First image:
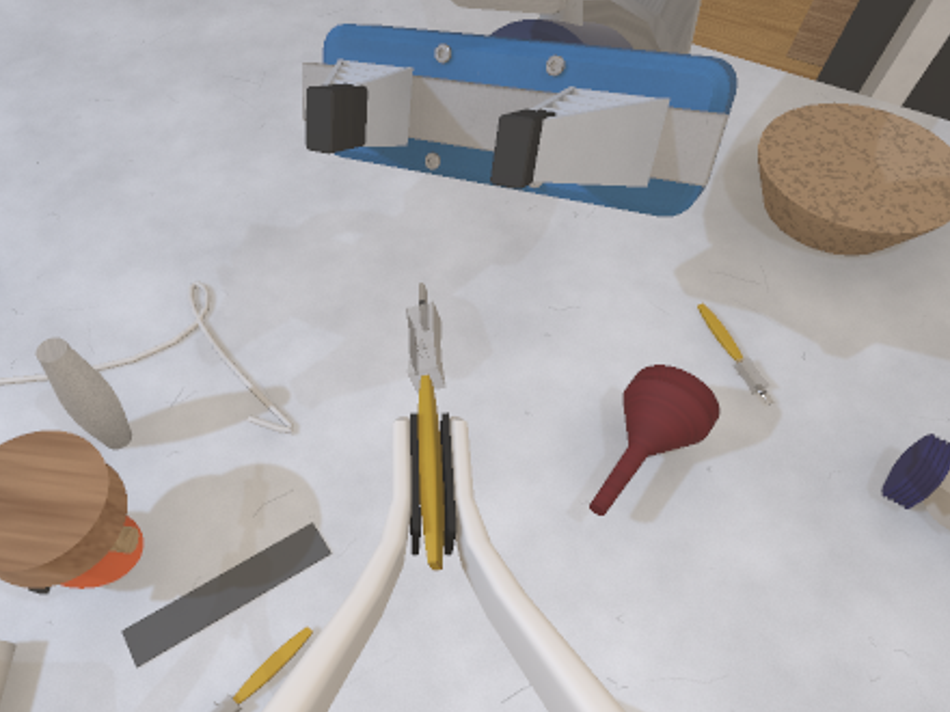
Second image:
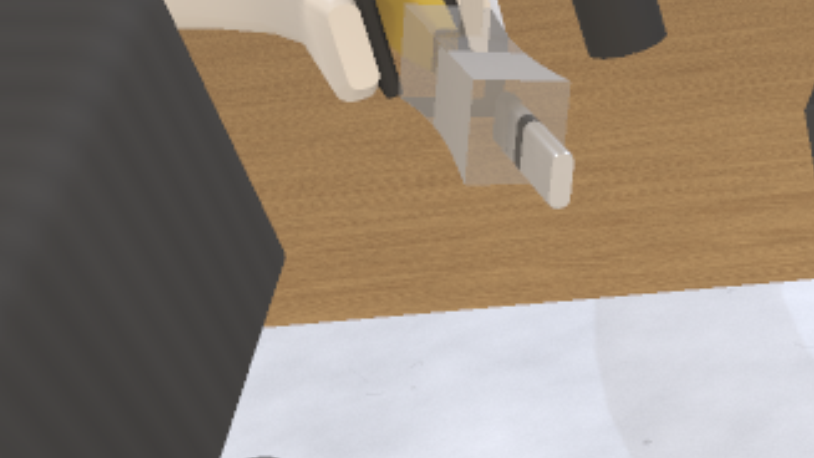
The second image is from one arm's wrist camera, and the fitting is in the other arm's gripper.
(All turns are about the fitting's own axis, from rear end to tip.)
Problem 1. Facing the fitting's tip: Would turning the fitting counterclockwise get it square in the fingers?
Yes
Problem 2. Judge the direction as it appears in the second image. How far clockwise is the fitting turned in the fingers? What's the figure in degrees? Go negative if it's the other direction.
19
